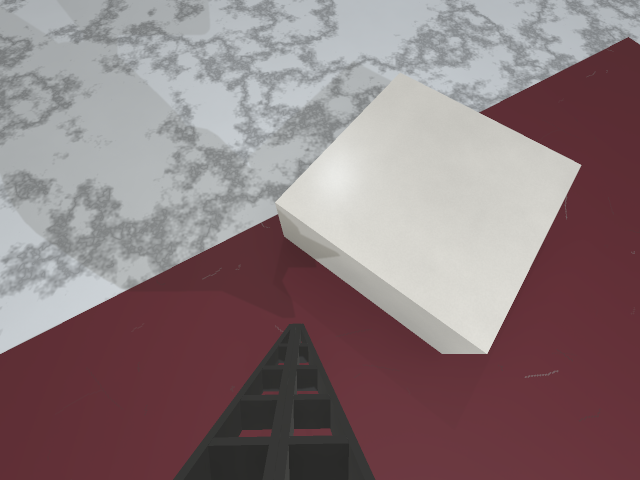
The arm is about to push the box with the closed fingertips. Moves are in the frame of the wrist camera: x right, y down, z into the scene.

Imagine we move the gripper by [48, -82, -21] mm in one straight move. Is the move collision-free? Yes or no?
No
